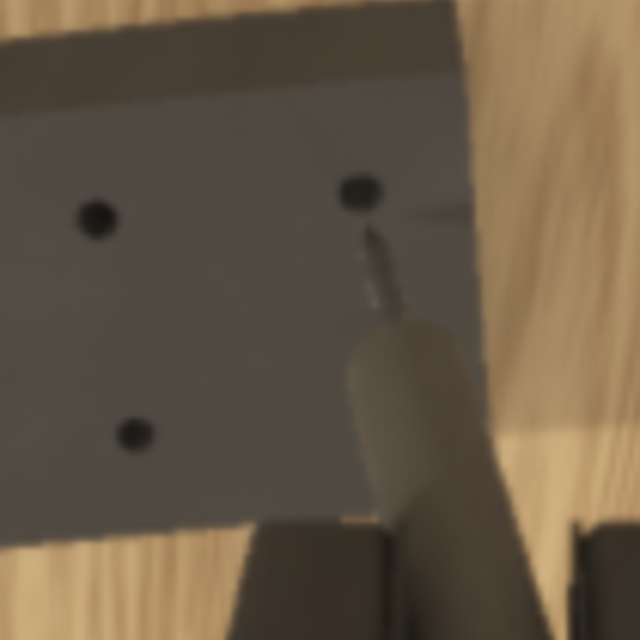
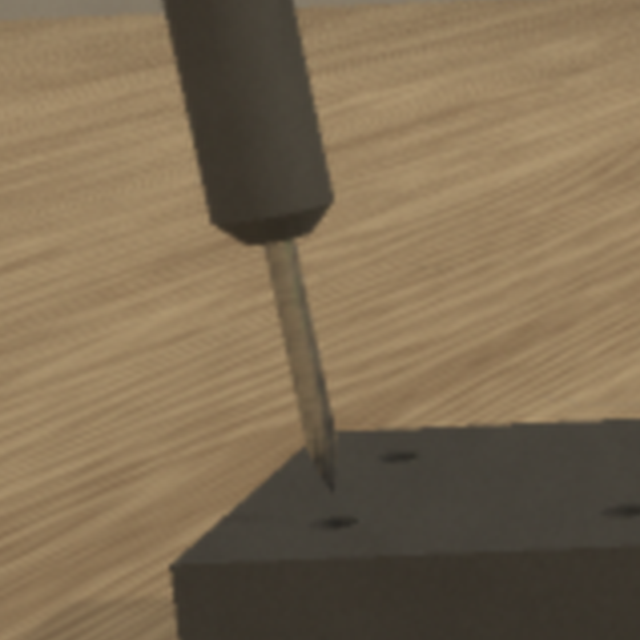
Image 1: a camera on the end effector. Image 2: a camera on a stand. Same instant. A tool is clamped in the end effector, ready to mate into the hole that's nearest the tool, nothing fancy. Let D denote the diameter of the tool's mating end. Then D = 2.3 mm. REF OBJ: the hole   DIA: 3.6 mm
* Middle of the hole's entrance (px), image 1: (360, 193)
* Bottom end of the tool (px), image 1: (368, 227)
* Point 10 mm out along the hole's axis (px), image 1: (364, 259)
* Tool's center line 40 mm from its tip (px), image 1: (451, 535)
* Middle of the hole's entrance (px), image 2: (333, 523)
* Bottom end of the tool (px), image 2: (332, 492)
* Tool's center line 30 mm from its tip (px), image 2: (245, 83)
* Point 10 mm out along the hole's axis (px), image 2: (318, 387)
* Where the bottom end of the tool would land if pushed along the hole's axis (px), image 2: (335, 516)
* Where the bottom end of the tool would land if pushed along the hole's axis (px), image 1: (367, 215)
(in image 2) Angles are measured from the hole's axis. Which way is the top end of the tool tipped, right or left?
It's tipped left.
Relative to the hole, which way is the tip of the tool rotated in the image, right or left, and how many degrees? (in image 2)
Right, 6 degrees
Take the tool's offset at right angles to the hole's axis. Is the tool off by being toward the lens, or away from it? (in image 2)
Away from the lens, 2.1 mm.
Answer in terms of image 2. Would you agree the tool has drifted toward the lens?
No
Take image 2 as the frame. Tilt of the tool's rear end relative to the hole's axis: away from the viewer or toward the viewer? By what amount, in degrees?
Away, 2°
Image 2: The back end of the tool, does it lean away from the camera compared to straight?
Yes
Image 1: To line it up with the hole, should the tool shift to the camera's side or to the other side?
the camera's side
